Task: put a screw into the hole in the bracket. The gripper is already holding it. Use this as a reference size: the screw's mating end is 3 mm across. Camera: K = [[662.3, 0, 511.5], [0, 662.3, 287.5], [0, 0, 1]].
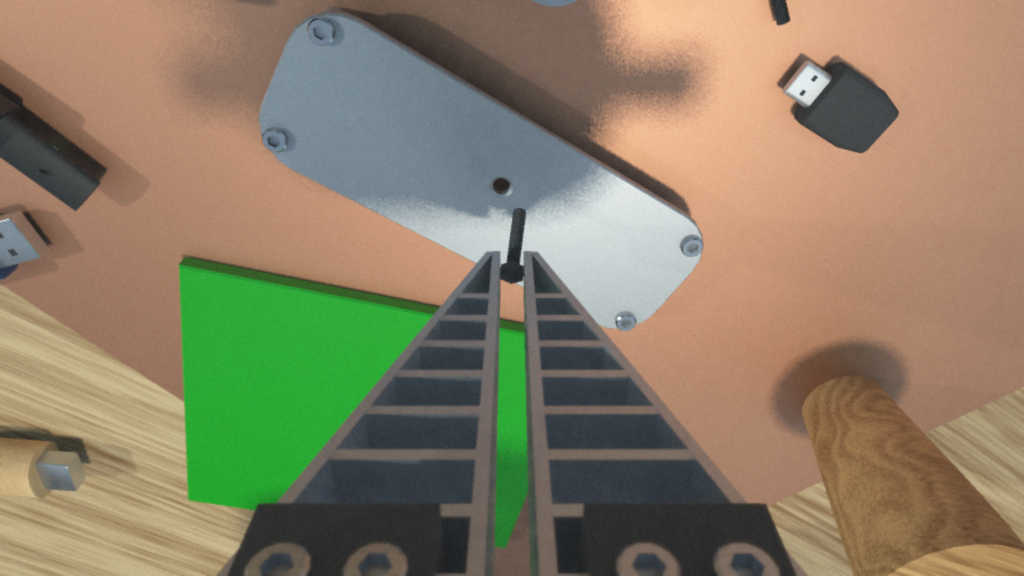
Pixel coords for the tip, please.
[519, 212]

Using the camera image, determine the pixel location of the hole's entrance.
[501, 187]

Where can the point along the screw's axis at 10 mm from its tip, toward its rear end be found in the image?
[515, 245]

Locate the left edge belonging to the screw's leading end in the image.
[512, 211]

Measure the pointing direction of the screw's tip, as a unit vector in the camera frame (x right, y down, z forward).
[0.10, -0.79, 0.61]

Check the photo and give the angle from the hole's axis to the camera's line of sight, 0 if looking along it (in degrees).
25

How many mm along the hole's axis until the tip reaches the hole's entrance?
9 mm

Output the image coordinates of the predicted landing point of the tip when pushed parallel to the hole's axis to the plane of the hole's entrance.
[519, 193]

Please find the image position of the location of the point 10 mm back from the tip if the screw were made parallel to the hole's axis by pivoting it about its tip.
[520, 234]

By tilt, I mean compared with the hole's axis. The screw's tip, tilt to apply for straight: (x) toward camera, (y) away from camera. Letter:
y

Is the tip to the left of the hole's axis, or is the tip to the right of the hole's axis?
right

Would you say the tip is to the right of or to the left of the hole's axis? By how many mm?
4 mm right

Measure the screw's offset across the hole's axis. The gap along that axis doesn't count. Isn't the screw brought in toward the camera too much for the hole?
No

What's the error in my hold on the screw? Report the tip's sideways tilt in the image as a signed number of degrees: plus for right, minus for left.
6°

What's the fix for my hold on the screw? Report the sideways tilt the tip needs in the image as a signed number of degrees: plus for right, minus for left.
-6°
